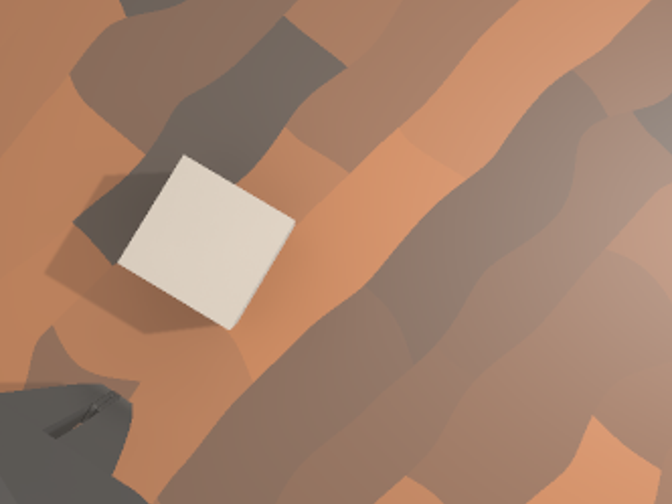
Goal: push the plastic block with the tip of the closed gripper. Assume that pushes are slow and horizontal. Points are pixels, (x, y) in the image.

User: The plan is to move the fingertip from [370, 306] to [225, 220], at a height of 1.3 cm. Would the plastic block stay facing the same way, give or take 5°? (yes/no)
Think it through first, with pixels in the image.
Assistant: In the image, it goes mostly left.
The center of mass is at [212, 244].
The push's line passes above the center of mass.
Pushing left, above the center of mass, turns it counterclockwise.
Answer: no
